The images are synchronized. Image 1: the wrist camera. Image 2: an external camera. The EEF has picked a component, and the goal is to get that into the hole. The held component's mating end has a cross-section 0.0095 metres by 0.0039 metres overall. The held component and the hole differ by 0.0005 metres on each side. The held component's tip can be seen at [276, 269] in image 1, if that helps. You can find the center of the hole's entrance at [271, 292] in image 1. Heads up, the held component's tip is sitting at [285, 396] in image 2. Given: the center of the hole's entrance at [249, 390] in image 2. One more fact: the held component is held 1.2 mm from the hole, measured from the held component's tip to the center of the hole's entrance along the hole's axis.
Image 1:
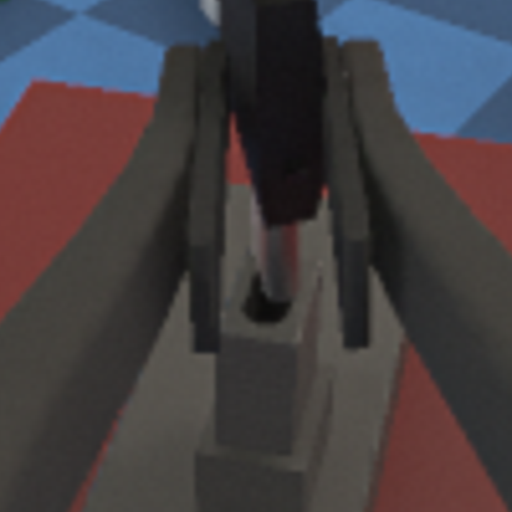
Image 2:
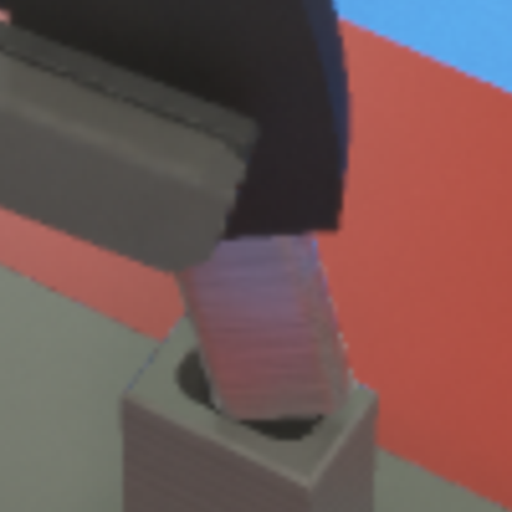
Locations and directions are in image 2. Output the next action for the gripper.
Tilt the component's top 12.5° to the right and 6.7° nearer to the camera, pivoting on its leading end. Roll it 25.2° clockwise, as seen from its top. Shift the component 2.4 mm to the left and 1.3 mm further from the camera. Then push it straight in.
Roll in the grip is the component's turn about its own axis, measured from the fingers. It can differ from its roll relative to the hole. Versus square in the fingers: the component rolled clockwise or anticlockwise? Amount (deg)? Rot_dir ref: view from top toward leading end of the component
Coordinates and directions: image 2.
Anticlockwise, 11.8°
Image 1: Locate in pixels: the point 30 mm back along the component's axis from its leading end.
[270, 82]
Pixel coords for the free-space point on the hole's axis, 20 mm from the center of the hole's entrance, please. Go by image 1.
[275, 144]
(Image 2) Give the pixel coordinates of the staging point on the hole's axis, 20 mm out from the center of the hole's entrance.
[251, 195]
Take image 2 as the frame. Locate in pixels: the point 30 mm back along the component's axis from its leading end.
[186, 59]
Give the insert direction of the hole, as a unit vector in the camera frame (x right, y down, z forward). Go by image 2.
[-0.01, 0.72, 0.69]
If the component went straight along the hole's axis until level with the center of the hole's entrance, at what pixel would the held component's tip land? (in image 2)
[285, 407]
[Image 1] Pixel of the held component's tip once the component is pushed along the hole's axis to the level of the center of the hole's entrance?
[276, 277]
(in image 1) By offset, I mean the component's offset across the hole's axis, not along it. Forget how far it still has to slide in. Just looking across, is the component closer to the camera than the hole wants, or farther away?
farther away
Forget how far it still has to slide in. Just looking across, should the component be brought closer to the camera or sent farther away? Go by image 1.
closer
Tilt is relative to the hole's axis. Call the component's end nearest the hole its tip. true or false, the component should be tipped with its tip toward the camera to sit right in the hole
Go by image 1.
true
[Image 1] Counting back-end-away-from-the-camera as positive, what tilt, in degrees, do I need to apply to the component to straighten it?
14.0 degrees
